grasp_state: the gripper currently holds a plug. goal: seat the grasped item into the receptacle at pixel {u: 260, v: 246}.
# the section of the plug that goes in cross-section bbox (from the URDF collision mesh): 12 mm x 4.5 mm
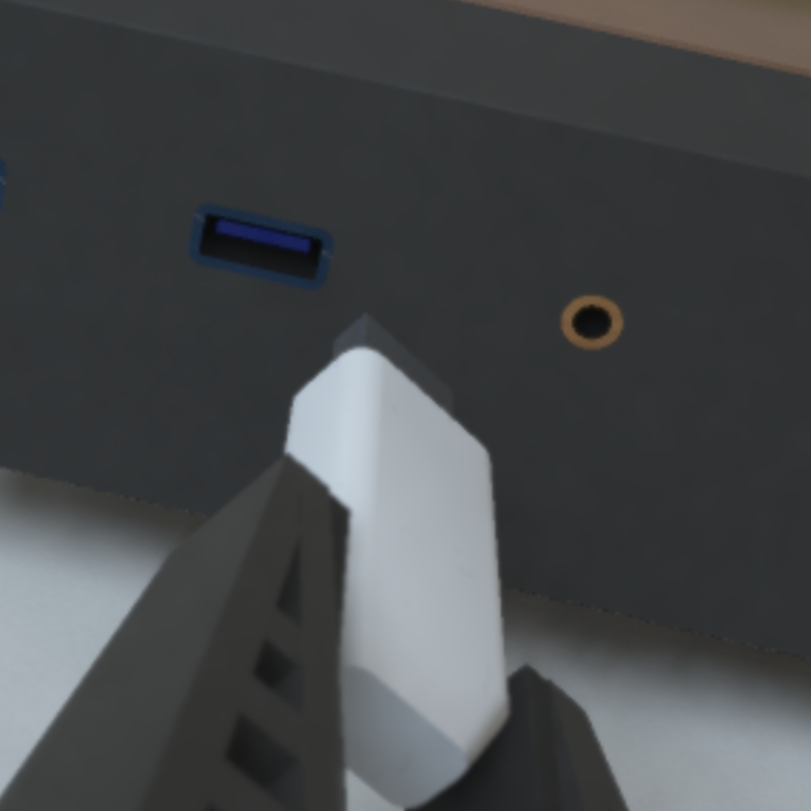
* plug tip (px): (394, 365)
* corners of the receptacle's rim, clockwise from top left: (205, 212), (324, 239), (315, 281), (197, 254)
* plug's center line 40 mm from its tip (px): (383, 643)
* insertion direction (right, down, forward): [0.13, -0.36, 0.93]
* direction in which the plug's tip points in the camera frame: [0.09, -0.35, 0.93]
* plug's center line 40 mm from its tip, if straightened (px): (362, 648)
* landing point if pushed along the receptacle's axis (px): (399, 313)

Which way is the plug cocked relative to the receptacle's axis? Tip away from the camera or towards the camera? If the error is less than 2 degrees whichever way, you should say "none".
none

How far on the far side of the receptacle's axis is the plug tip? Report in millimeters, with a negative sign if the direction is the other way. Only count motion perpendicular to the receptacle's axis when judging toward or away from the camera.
4.1

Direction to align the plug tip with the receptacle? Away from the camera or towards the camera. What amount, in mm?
towards, 4.1 mm

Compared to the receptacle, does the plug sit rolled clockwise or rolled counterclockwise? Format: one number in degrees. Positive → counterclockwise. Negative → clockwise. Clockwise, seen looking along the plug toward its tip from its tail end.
-33

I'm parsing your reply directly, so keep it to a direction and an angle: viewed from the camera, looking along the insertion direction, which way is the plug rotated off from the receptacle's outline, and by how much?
clockwise 33°

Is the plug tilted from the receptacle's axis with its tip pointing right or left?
left
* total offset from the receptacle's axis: 15.9 mm
